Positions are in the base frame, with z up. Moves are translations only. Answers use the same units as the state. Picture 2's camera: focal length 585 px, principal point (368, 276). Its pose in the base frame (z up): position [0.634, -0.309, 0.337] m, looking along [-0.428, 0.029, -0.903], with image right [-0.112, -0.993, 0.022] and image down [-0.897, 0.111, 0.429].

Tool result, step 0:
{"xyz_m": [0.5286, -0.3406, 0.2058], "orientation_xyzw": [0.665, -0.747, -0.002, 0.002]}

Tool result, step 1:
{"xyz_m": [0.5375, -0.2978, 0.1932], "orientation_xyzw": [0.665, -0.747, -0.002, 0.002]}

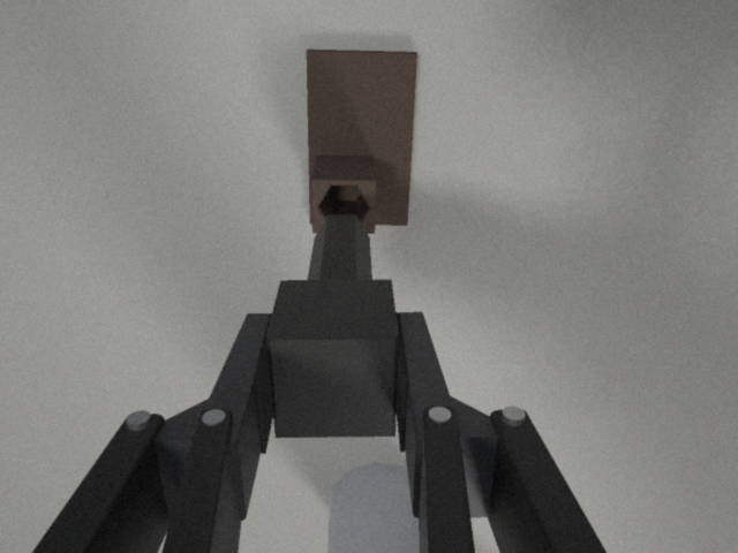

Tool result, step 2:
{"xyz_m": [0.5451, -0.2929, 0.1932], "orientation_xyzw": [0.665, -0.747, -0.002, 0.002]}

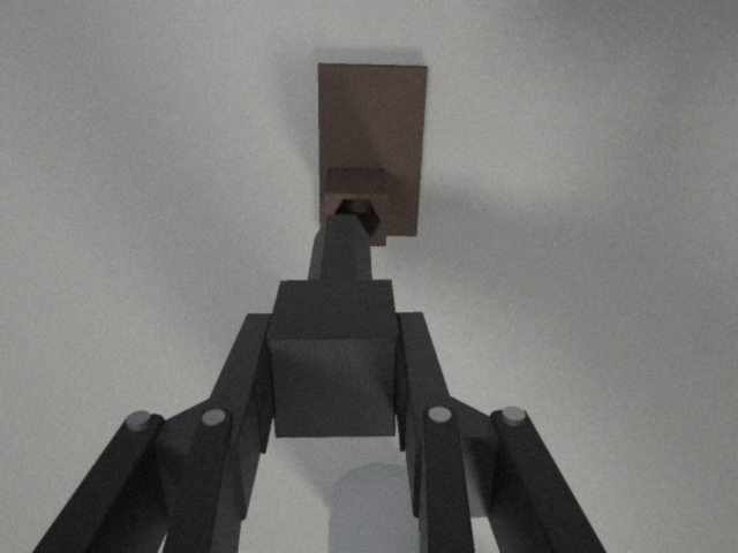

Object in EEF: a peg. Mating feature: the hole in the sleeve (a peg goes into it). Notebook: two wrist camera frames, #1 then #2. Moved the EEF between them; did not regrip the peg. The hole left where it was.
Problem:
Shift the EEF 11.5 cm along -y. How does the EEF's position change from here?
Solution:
[0.0000, -0.1150, 0.0000]
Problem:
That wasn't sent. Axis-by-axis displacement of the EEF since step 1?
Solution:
[0.0076, 0.0049, 0.0000]
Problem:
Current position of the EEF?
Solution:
[0.5451, -0.2929, 0.1932]
